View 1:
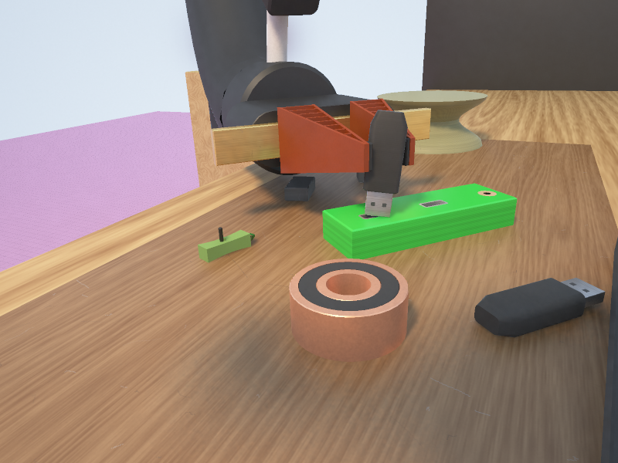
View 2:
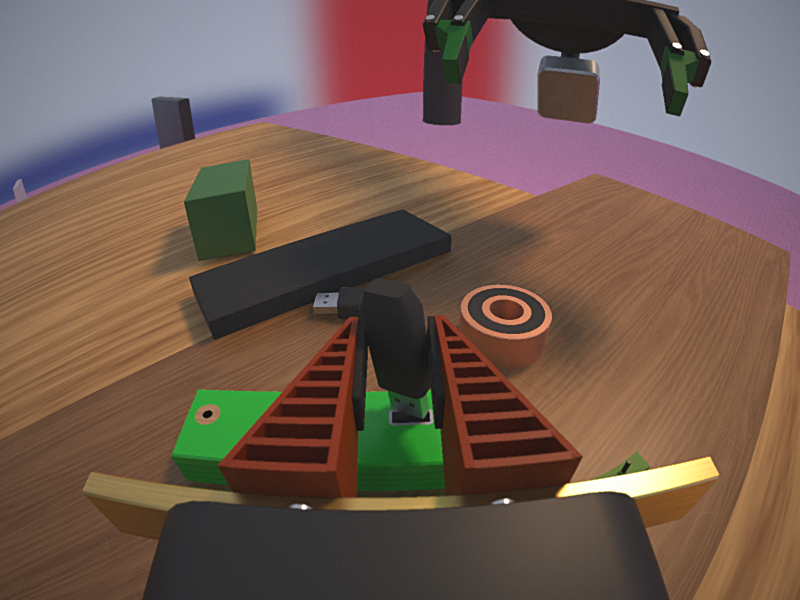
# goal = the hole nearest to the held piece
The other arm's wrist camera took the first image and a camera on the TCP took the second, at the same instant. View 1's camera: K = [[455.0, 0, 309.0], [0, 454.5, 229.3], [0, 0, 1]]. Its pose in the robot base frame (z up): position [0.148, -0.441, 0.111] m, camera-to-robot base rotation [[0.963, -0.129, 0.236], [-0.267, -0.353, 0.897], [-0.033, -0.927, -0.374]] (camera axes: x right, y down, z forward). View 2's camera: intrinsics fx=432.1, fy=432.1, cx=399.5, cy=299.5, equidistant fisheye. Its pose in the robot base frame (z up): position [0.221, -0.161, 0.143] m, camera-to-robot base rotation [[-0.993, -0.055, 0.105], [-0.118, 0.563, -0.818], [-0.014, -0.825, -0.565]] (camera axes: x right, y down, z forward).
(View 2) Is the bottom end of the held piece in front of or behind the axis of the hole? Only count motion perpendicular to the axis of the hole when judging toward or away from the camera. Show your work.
View 2: tip at (410, 409), hole at (410, 417)
View 1: tip at (377, 215), hole at (373, 215)
Let g be the gap along the axis, d the offset away from view 2's camera, and s the offset to the right in view 2
s ≈ -0.2 mm
In view 2 it looks 2.6 mm out along the axis: 0.64 g + 0.77 d = 2.6
In view 1 it looks 0.0 mm out along the axis: 0.94 g - 0.3 d - 0.17 s = 0.0
Solving: g = 0.8 mm, d = 2.7 mm
Answer: Behind

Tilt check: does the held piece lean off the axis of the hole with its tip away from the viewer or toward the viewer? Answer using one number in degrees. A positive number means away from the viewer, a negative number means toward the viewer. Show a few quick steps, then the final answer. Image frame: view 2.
If it were straight, the held piece would be seen about 41° from end-on
It's seen about 41° from end-on
Its top leans 41 - 41 = 0°
Answer: 0

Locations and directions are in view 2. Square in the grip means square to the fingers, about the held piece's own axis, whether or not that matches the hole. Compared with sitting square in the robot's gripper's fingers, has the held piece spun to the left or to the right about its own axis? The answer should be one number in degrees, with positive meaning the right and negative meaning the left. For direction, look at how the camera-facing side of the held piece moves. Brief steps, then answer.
Across its tip, its midline runs from (394, 403) to (426, 414)
Square in the fingers, that would run from (392, 410) to (428, 406)
So it's rolled about 31° to the left
Answer: -31

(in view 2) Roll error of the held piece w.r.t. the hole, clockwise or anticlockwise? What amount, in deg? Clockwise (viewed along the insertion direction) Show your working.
Across its tip, its midline runs from (394, 403) to (426, 414)
Matched to the hole, that would run from (392, 410) to (428, 406)
So it's rolled about 31° clockwise
Answer: Clockwise, 31 degrees

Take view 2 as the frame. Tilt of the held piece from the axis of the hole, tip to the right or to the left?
Right

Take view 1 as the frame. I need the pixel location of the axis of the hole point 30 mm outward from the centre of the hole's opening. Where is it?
(375, 153)

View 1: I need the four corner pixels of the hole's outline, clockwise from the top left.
(360, 215), (382, 211), (387, 214), (365, 218)

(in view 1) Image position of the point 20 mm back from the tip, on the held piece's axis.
(382, 173)

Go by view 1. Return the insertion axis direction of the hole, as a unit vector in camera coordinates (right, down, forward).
[0.03, 0.93, 0.37]

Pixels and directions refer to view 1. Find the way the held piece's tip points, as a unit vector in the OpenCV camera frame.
[-0.08, 0.94, 0.32]

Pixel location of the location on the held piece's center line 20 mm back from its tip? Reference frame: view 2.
(401, 365)

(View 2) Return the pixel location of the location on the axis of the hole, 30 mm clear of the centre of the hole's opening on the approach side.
(411, 347)

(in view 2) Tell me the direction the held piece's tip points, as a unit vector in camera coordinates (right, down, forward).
[0.14, 0.81, 0.57]

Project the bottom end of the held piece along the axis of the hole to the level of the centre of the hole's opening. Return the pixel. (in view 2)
(410, 410)

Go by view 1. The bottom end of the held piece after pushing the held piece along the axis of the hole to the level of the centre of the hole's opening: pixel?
(376, 216)

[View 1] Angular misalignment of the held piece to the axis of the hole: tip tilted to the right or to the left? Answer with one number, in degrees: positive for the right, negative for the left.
-6
